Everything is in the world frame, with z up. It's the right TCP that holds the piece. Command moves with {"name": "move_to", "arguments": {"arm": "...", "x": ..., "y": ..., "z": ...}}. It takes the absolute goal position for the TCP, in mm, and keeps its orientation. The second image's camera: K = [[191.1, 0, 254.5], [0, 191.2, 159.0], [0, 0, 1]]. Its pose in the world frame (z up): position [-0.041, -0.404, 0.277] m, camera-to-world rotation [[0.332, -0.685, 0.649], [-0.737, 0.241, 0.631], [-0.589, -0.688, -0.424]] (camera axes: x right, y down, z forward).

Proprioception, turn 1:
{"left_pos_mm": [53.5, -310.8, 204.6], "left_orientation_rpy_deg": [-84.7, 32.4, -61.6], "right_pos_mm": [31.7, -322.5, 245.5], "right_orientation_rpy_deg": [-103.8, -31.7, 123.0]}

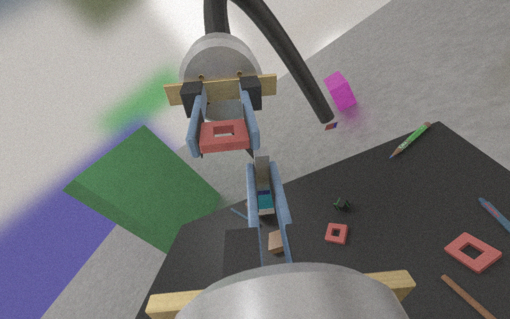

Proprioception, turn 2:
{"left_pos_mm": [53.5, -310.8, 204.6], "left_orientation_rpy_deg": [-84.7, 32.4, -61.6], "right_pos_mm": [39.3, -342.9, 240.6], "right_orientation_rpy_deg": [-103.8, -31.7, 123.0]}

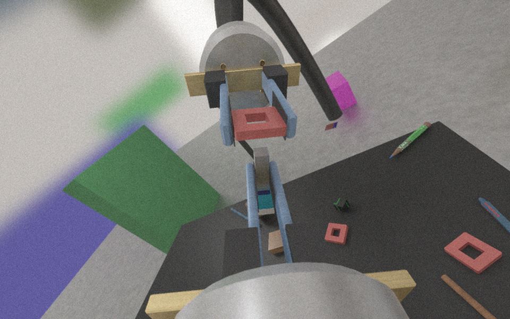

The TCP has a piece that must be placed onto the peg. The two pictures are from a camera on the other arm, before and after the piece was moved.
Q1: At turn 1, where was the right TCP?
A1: [31.7, -322.5, 245.5]

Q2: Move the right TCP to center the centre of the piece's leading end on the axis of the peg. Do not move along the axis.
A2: {"name": "move_to", "arguments": {"arm": "right", "x": 43.4, "y": -343.2, "z": 240.0}}

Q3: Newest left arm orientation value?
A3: [-84.7, 32.4, -61.6]
